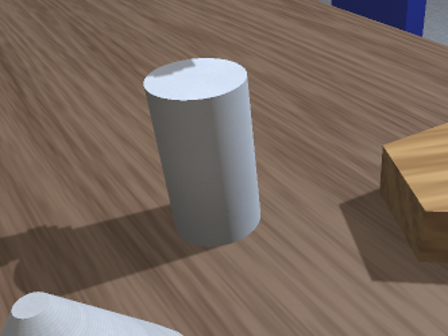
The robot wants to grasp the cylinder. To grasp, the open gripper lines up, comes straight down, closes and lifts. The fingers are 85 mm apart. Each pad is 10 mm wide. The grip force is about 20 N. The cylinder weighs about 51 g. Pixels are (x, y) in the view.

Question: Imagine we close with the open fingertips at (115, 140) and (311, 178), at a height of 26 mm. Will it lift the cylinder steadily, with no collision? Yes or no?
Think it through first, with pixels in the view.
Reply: Way in: clear.
The fingers overlap it by 36 mm from their tips.
Width at the pads: 35 mm
Once gripped, the pads press on it about 10° from head-on.
Weight: about 51 g
Center of mass: (208, 154), 4 mm horizontally from the middle of where it's gripped
The pads can hold that.
Answer: Yes
